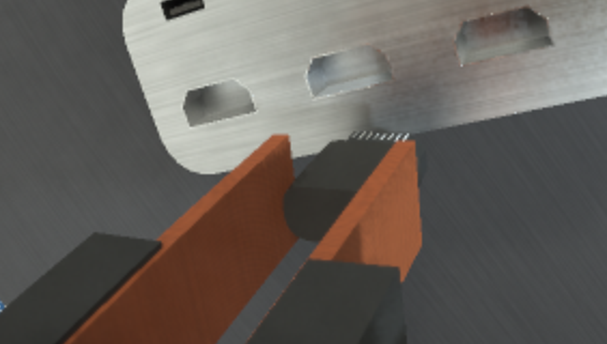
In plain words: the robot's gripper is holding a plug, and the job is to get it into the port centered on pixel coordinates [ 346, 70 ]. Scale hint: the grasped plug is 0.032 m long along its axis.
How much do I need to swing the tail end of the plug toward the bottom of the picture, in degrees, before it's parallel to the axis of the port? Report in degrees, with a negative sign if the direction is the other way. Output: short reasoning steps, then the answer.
Tip at (384, 150)
30 mm back along its center line: (338, 211)
If it were straight, that would be at (340, 207)
The difference has a component of 4.5 px toward the bottom of the picture
At about 4.45 px/mm, that's 4.5 / 4.45 = 1.0 mm
Its tail end leans asin(1.0 / 30) = 2° that way, so its tip points toward the top of the picture
Final answer: -2
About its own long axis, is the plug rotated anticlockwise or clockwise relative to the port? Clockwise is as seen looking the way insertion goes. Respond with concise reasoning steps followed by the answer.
Across its tip, its midline runs from (344, 147) to (426, 152)
Matched to the port, that would run from (346, 157) to (424, 142)
So it's rolled about 14° clockwise
Final answer: Clockwise
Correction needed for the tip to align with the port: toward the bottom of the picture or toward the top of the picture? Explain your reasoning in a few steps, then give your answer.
Tip at (384, 150), port at (346, 70)
Gap along the axis ≈ 0.5 mm
Pushed straight in, it lands at (385, 149)
Its miss has a component of 77.1 px toward the bottom of the picture
Scale that way ≈ 4.08 px/mm
Offset = 77.1 / 4.08 = 18.9 mm
Final answer: Up
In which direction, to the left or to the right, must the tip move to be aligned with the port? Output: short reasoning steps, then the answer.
Tip at (384, 150), port at (346, 70)
Gap along the axis ≈ 0.5 mm
Pushed straight in, it lands at (385, 149)
Its miss has a component of 33.8 px to the right
Scale that way ≈ 4.09 px/mm
Offset = 33.8 / 4.09 = 8.3 mm
Final answer: Left
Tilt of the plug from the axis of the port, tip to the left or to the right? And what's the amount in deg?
Right, 1°
